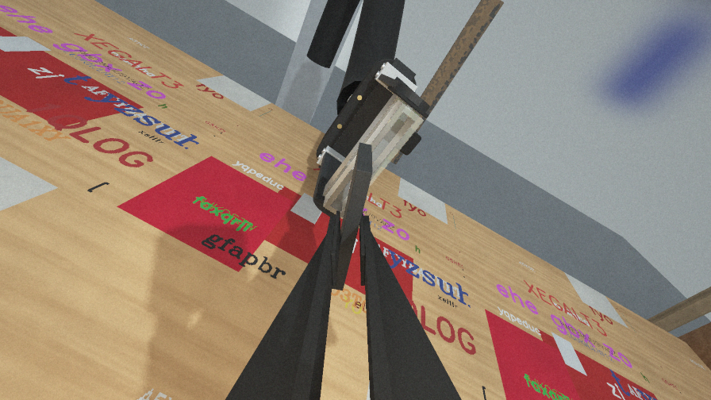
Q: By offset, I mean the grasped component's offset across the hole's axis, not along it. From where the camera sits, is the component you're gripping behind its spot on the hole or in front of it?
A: Behind

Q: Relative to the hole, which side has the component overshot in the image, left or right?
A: Left

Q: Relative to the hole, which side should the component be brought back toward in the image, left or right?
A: Right

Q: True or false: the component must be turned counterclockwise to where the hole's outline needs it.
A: False

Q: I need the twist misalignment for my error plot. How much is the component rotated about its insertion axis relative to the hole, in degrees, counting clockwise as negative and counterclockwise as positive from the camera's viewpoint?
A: 25°

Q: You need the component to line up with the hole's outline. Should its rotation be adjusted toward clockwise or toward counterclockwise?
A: It should be adjusted toward clockwise.

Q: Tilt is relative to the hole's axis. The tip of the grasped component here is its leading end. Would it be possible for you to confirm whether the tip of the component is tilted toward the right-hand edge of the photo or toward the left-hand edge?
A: It is tilted toward the right-hand edge.

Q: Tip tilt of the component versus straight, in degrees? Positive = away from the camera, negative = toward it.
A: -3°

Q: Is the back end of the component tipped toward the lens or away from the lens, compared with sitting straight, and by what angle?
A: Away from the lens, 3°

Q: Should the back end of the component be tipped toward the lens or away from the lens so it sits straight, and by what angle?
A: Toward the lens, 3°

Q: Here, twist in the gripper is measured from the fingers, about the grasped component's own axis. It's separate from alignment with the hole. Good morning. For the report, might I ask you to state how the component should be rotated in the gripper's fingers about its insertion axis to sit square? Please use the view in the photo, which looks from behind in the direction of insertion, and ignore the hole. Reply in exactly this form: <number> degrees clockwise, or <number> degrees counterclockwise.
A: 12 degrees counterclockwise

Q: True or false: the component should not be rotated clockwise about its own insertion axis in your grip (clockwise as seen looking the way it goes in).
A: True

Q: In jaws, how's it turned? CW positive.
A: +12°
